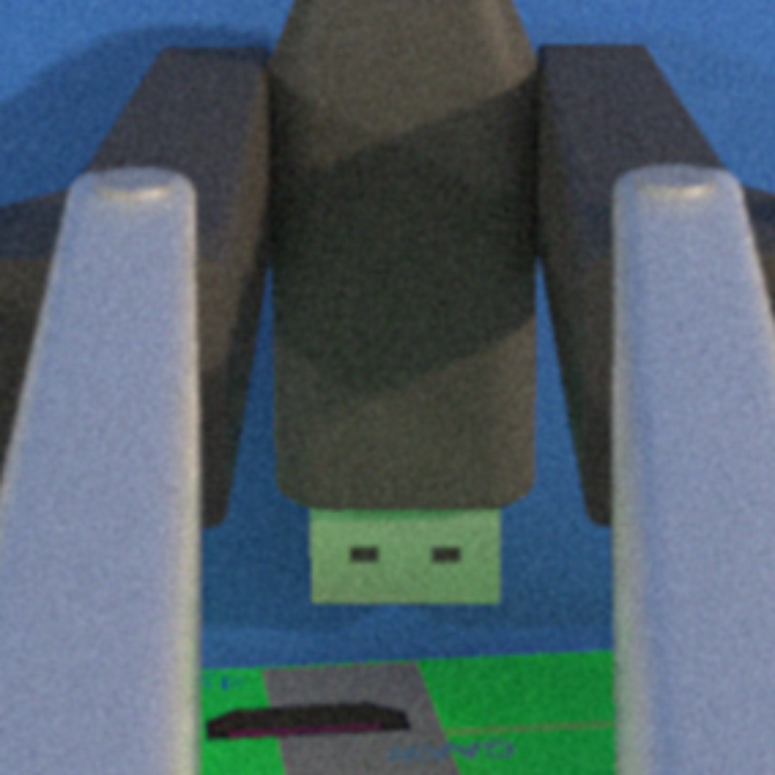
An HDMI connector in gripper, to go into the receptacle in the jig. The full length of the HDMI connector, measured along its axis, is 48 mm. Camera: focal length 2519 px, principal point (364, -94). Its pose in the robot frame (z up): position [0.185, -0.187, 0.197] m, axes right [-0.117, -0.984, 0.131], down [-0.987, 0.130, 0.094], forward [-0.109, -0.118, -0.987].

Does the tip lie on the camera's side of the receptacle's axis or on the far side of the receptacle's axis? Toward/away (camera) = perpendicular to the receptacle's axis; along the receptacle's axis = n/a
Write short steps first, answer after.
Tip at (405, 589), receptacle at (306, 720)
Gap along the axis ≈ 7.4 mm
Pushed straight in, it lands at (405, 684)
Its miss has a component of 36.3 px away from the camera
Scale that way ≈ 5.47 px/mm
Offset = 36.3 / 5.47 = 6.6 mm
Final answer: far side
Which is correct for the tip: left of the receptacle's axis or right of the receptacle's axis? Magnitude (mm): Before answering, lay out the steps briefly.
Tip at (405, 589), receptacle at (306, 720)
Gap along the axis ≈ 7.4 mm
Pushed straight in, it lands at (405, 684)
Its miss has a component of 98.9 px right
Scale that way ≈ 13.39 px/mm
Offset = 98.9 / 13.39 = 7.4 mm
Final answer: right, 7.4 mm
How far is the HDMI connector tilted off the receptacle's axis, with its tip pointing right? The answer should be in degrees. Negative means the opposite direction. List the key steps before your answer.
Tip at (405, 589)
30 mm back along its center line: (404, 220)
If it were straight, that would be at (407, 199)
The difference has a component of 4.6 px left
At about 13.59 px/mm, that's 4.6 / 13.59 = 0.3 mm
Its tail end leans asin(0.3 / 30) = 1° that way, so its tip points right
Final answer: +1
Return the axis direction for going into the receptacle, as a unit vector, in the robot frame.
[-0.99, 0.12, 0.00]
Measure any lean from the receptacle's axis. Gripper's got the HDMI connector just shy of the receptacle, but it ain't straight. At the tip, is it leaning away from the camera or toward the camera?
Away
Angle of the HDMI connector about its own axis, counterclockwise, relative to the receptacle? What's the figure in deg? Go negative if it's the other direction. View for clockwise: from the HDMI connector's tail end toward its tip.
-8
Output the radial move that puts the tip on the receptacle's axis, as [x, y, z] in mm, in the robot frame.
[1.0, 8.1, 5.6]
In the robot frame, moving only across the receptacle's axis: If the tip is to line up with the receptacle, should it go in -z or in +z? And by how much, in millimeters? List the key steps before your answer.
Move right ≈ -7.4 mm, along [-0.12, -0.98, 0.13]
Move away from the camera ≈ -6.6 mm, along [-0.02, -0.13, -0.99]
z: -7.4 × 0.13 + -6.6 × -0.99 = 5.6 mm
Final answer: +z, 5.6 mm
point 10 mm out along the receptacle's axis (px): (306, 588)
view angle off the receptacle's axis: 67°
